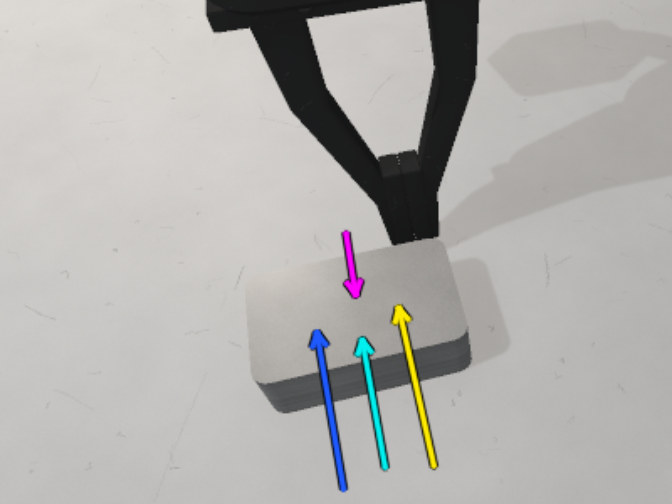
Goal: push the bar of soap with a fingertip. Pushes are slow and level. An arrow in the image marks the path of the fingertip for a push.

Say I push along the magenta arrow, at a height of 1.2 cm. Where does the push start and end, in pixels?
From (346, 233) to (355, 295)

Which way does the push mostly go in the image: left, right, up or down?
down

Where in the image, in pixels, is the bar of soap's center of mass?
(360, 323)

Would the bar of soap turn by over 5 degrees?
No
